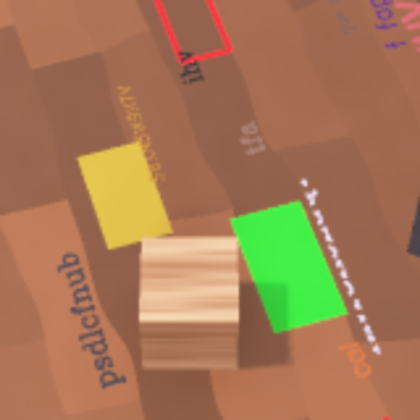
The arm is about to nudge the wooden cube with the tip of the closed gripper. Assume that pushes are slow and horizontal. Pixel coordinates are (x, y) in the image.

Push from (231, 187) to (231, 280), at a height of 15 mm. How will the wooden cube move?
It slides, and turns clockwise by about 30° (seen from above).

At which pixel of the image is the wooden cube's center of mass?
(189, 304)
